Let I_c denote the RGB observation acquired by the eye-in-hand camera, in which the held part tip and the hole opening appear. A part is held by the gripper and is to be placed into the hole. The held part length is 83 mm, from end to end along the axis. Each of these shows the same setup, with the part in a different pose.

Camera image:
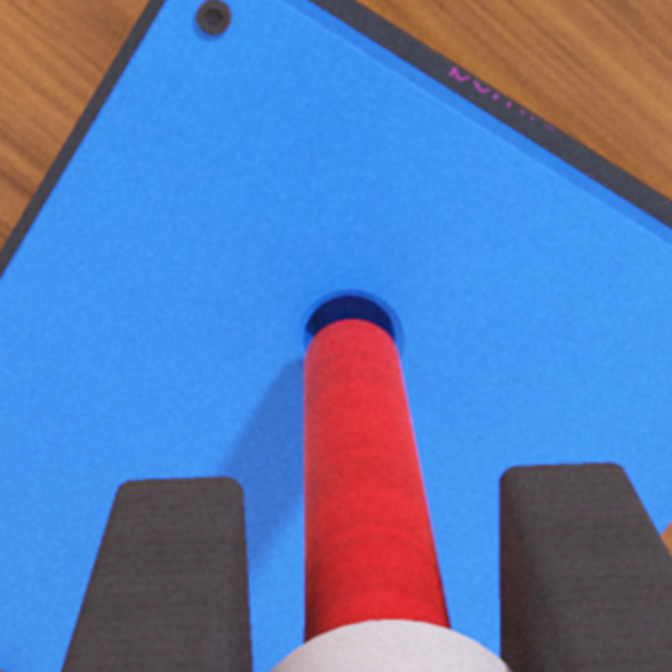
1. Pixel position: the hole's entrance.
(349, 342)

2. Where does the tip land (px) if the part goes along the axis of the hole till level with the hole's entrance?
(349, 342)

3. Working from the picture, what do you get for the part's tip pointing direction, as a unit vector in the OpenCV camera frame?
[0.00, -0.23, 0.97]

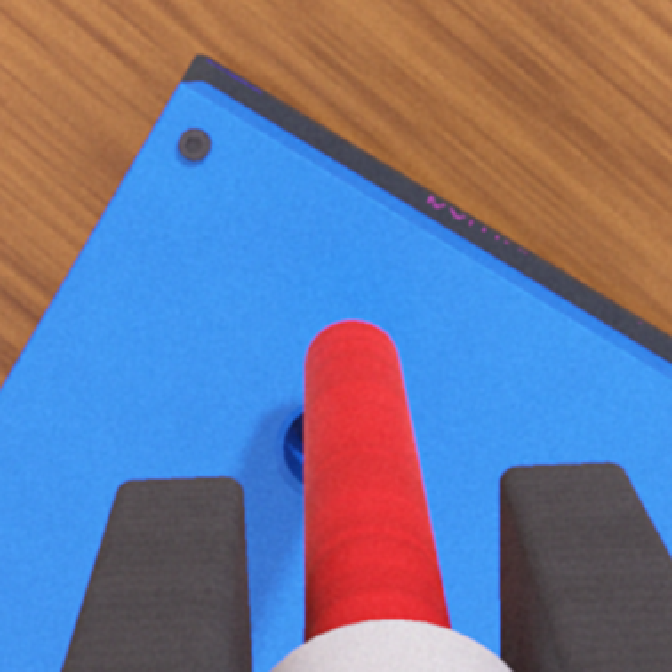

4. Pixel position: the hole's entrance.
(326, 451)

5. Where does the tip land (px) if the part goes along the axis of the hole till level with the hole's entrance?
(354, 340)

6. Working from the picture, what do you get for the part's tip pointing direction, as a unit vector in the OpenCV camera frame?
[0.00, -0.23, 0.97]

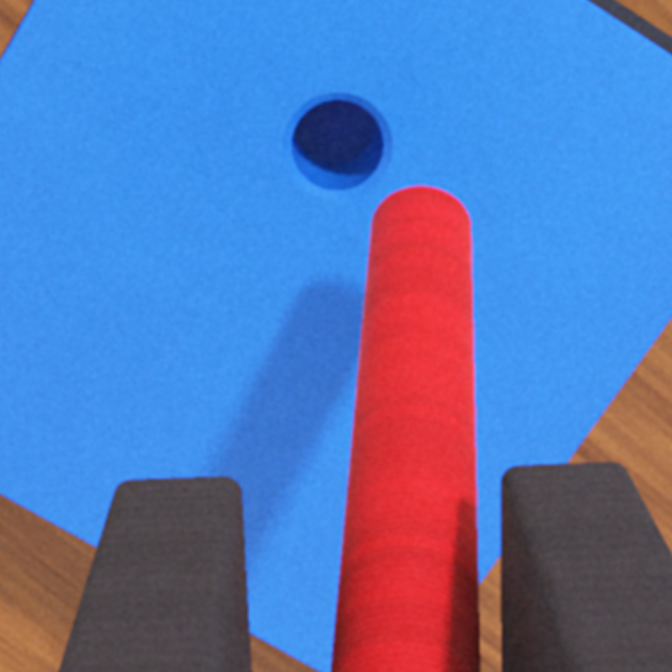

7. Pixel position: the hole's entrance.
(337, 147)

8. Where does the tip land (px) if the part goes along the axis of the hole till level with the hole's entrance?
(409, 194)

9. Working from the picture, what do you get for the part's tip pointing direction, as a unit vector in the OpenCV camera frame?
[0.09, -0.54, 0.84]

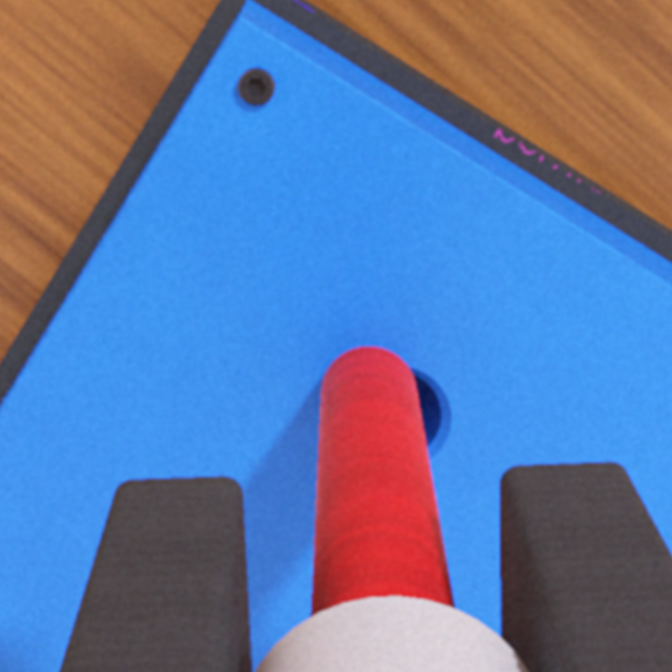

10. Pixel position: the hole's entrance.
(394, 419)

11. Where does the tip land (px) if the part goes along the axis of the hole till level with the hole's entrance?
(368, 390)

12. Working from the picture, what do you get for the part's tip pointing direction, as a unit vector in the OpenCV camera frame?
[0.02, -0.17, 0.98]

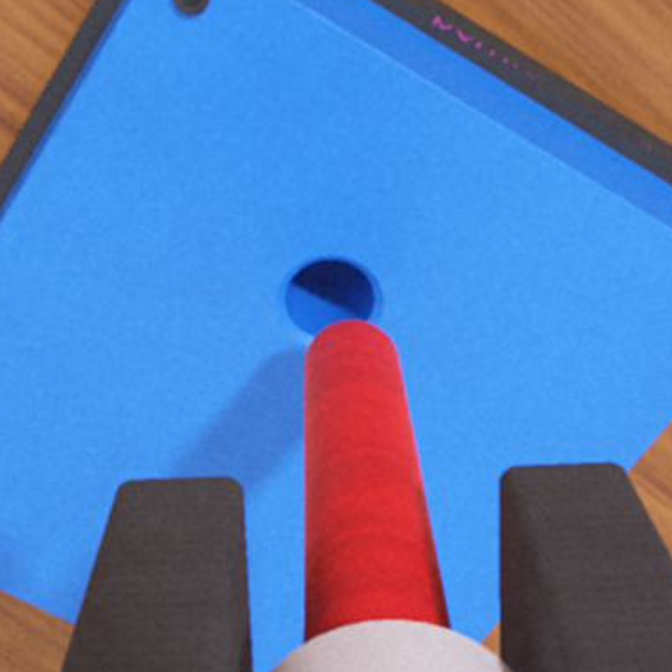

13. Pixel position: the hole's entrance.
(329, 303)

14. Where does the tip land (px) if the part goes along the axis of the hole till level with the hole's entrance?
(347, 309)

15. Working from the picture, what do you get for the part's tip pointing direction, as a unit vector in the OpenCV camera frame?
[0.00, -0.23, 0.97]

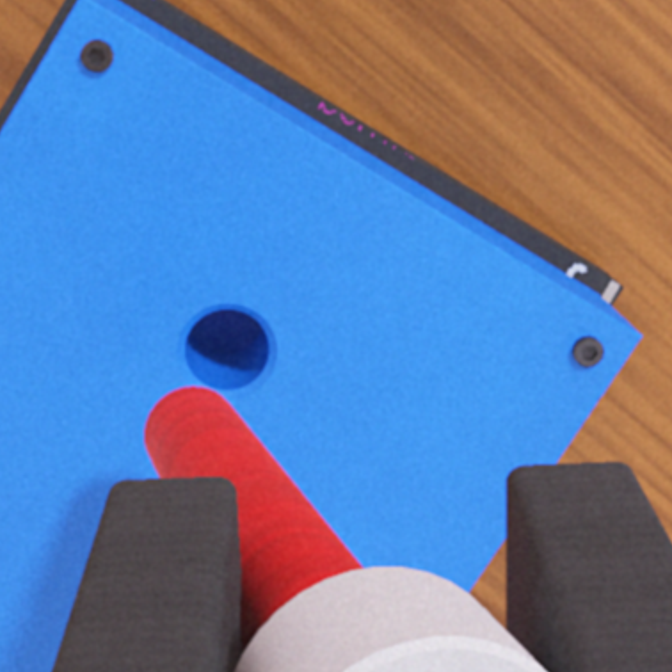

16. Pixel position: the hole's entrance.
(227, 352)

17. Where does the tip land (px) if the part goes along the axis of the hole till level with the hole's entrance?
(194, 367)

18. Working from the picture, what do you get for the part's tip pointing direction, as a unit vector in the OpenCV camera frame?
[-0.25, -0.09, 0.96]

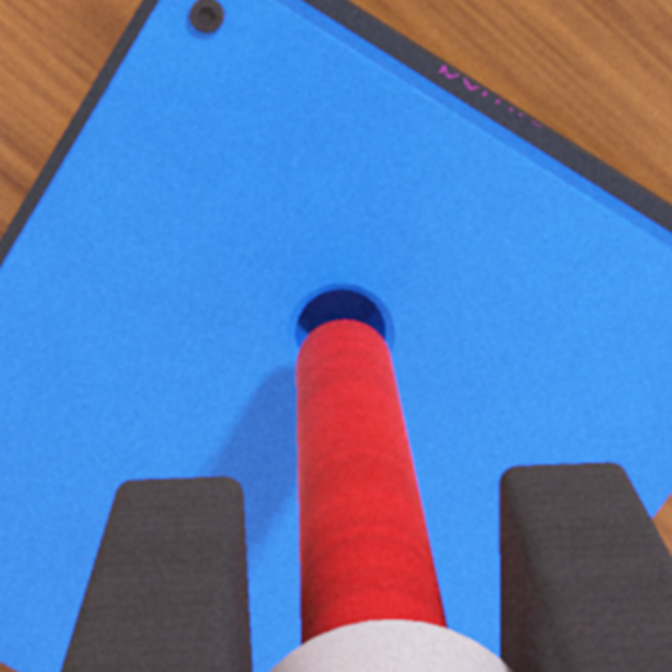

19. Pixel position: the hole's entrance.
(340, 335)

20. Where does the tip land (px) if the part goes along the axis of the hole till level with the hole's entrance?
(340, 335)

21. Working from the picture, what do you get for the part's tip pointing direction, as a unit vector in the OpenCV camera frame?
[-0.02, -0.23, 0.97]

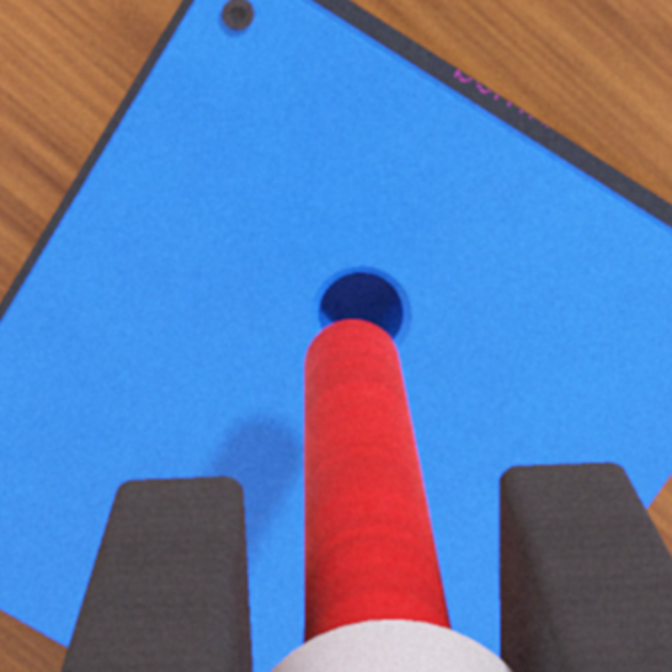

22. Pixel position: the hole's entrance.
(361, 315)

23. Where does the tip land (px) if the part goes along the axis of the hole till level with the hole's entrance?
(348, 315)

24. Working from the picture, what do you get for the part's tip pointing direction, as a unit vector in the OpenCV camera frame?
[0.00, -0.23, 0.97]
